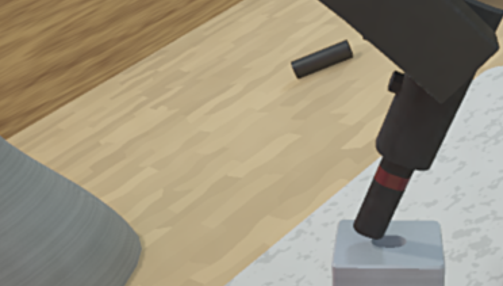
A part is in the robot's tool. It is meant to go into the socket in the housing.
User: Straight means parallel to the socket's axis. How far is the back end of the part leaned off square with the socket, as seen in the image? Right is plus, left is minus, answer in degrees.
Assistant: 21°
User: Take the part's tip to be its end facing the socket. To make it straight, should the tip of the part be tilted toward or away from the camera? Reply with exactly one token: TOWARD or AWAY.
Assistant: TOWARD
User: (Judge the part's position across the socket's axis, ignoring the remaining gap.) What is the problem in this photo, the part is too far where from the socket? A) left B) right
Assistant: A
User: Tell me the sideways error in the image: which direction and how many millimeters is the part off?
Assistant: Left, 3.8 mm
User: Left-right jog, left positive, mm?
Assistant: -3.8 mm
